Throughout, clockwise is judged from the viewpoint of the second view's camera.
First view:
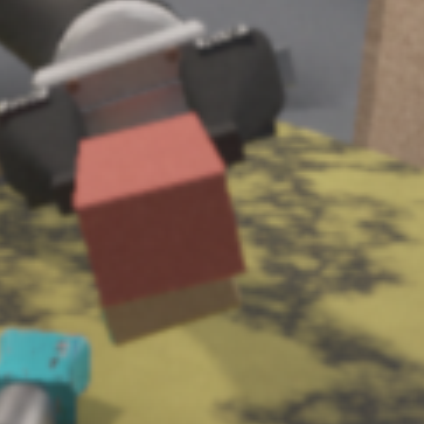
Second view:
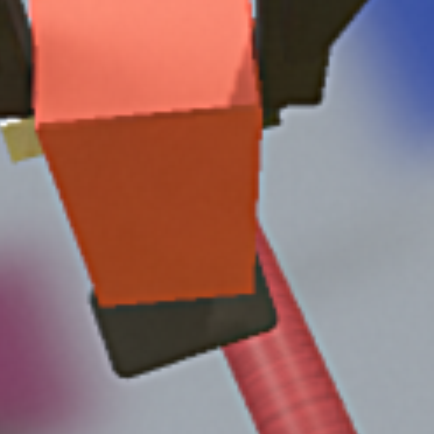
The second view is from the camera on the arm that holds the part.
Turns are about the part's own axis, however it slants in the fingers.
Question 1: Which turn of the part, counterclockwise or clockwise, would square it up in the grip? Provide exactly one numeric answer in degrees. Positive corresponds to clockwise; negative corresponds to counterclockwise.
3
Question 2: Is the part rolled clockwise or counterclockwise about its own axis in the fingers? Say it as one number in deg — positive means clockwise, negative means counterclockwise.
-3
